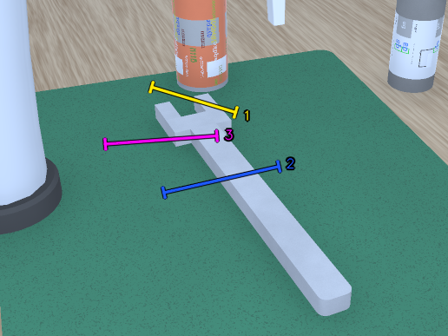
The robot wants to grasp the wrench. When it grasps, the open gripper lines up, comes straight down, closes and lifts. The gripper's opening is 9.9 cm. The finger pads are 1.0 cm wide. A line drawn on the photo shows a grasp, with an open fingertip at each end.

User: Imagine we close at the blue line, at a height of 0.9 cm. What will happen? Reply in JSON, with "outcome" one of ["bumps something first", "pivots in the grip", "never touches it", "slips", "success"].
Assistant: {"outcome": "success"}
